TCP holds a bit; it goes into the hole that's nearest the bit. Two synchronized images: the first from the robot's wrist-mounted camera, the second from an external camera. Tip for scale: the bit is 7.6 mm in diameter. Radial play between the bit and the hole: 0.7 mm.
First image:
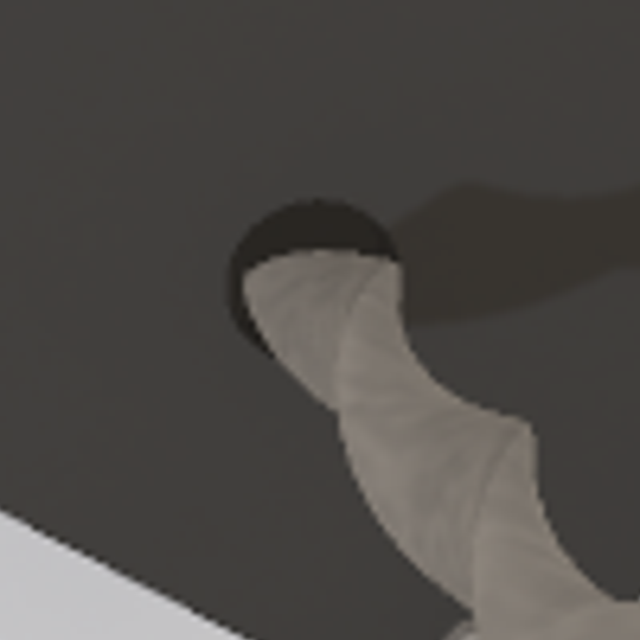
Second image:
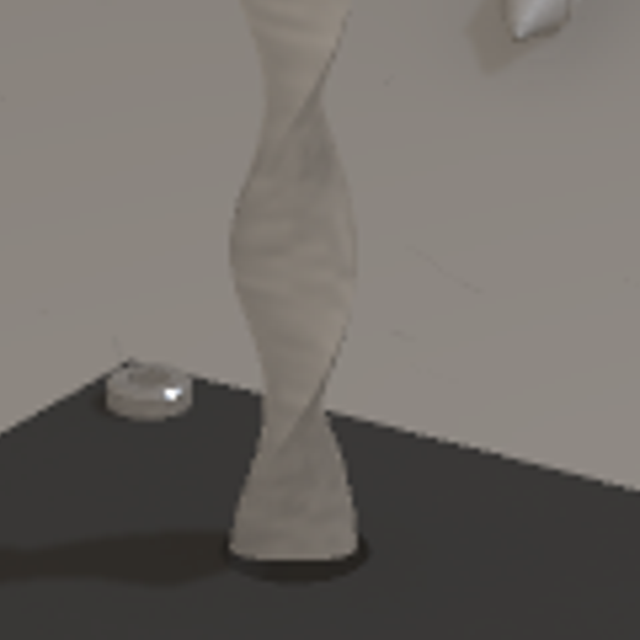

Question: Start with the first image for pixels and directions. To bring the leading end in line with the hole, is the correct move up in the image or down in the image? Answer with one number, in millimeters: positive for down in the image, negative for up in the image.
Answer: 0.1
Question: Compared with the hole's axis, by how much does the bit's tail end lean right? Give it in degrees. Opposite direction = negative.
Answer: 0.0
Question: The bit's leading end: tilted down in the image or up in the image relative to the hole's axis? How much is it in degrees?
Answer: 0.0°
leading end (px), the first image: (315, 281)
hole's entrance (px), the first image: (313, 282)
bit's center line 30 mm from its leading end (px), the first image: (512, 554)
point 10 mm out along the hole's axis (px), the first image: (368, 358)
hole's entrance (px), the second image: (294, 550)
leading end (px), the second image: (293, 548)
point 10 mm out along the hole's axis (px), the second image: (294, 397)
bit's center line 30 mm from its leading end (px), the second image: (292, 77)
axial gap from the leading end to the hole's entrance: 0.2 mm
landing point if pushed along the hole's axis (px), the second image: (293, 551)
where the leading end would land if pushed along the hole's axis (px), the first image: (314, 280)
